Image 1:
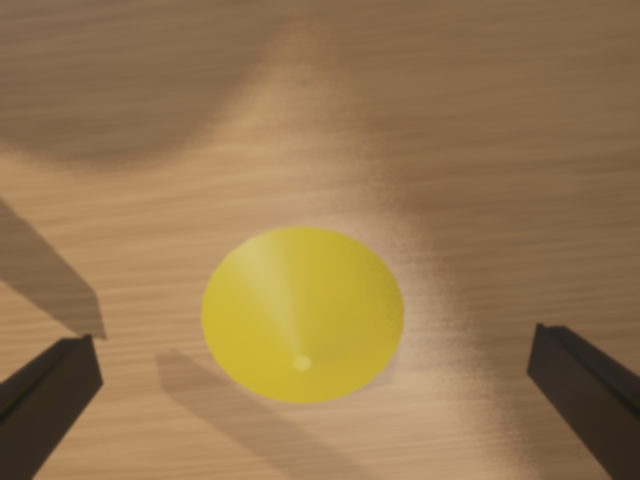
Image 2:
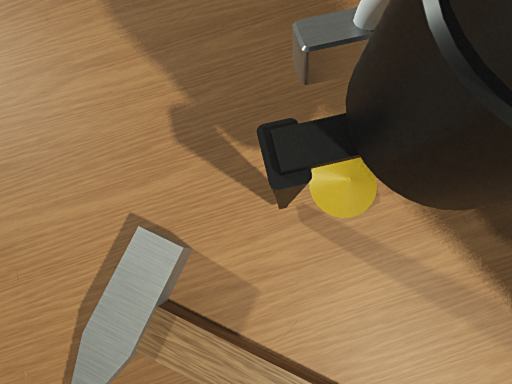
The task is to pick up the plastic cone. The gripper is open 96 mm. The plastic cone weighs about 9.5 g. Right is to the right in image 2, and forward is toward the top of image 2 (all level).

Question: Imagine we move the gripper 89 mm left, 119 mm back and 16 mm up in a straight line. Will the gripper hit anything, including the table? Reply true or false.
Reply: true
